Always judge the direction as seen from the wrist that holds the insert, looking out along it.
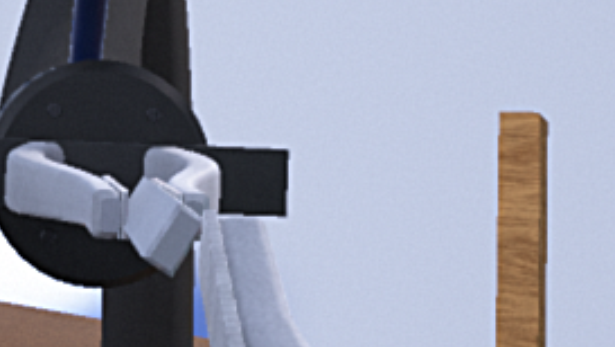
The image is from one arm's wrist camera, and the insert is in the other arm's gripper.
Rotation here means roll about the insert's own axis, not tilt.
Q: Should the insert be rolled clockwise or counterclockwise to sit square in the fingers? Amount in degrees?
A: 32° clockwise
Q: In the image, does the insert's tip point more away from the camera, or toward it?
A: toward
